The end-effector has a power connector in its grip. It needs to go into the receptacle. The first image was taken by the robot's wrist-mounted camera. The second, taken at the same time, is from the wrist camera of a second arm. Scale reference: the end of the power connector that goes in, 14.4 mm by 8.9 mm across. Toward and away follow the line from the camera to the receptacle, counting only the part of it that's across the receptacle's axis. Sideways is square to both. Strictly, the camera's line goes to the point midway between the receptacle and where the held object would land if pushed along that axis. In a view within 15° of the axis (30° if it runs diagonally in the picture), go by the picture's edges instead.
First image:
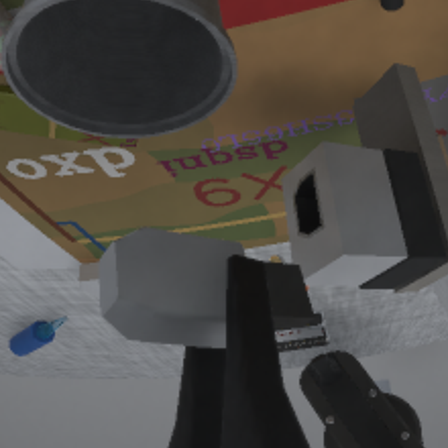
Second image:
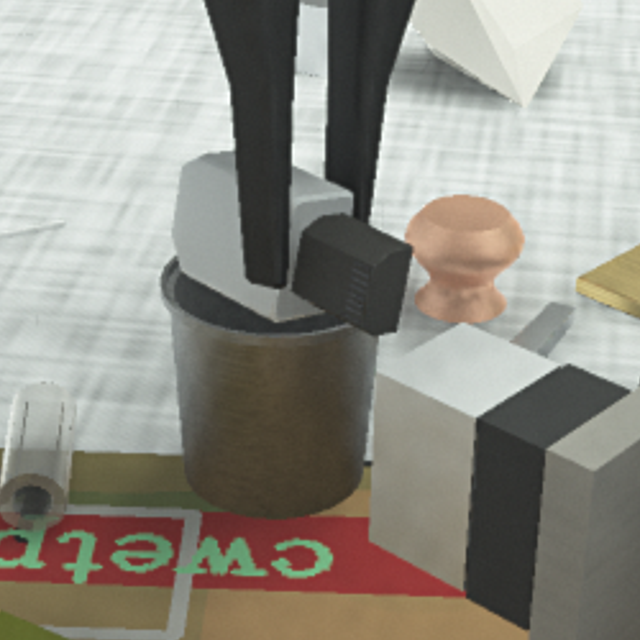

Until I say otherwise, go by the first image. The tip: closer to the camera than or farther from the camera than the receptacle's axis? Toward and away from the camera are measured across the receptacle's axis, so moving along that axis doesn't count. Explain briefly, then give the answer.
The first image: tip at [297, 300], receptacle at [307, 206]
The second image: tip at [387, 293], receptacle at [412, 445]
Let g be the gap along the axis, d the offset away from the first image's camera, and s the offset downward in the first image
s ≈ 23.2 mm
In the first image it looks -1.0 mm out along the axis: 0.85 g + 0.52 d - 0.05 s = -1.0
In the second image it looks -19.1 mm across the axis (down is positive): 0.89 d - 0.45 s = -19.1
Solving: g = 6.1 mm, d = -9.7 mm
So: Closer

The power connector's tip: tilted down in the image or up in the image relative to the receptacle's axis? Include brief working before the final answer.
Tip at [297, 300]
30 mm back along its center line: [175, 288]
If it were straight, that would be at [171, 291]
The difference has a component of 3.7 px up in the image
At about 4.6 px/mm, that's 3.7 / 4.6 = 0.8 mm
Its rear end leans asin(0.8 / 30) = 2° that way, so its tip points down in the image
So: Down

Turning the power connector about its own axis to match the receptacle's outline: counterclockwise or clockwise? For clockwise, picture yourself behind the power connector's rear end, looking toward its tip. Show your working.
Across its tip, its midline runs from [290, 274] to [304, 326]
Matched to the receptacle, that would run from [293, 271] to [300, 329]
So it's rolled about 12° counterclockwise
So: Clockwise

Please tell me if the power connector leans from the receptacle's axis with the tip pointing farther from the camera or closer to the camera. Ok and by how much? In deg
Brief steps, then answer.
If it were straight, the power connector would be seen about 58° from end-on
It's seen about 55° from end-on
Its rear end leans 58 - 55 = 3° closer to the camera, so its tip points farther from the camera
So: Farther, 3 degrees
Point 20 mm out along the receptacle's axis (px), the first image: [235, 197]
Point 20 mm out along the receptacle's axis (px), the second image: [319, 399]
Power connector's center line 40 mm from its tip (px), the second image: [215, 208]
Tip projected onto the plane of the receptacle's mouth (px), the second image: [417, 307]
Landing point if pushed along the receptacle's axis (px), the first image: [319, 300]
